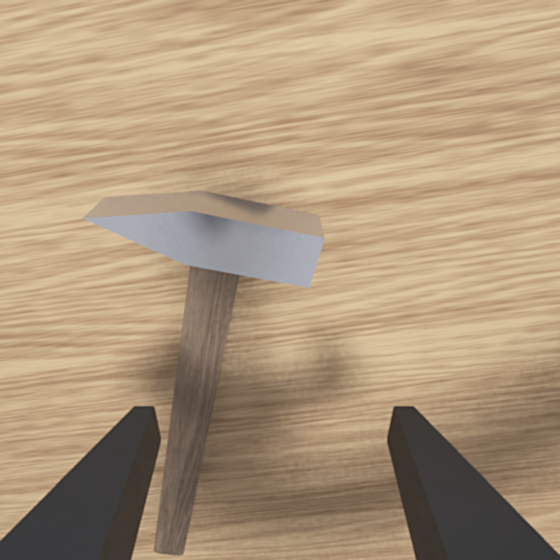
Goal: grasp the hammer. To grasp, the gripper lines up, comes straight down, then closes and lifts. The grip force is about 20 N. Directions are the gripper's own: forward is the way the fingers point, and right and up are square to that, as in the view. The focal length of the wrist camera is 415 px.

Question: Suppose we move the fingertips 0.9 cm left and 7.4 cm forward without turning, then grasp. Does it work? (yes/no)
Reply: no

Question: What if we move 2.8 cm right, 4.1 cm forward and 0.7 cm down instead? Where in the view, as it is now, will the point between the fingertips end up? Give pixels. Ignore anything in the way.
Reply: [347, 347]

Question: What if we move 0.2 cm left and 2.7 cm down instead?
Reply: [266, 480]

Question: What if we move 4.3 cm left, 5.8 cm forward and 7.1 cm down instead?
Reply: [186, 424]

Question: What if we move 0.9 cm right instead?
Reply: [305, 423]
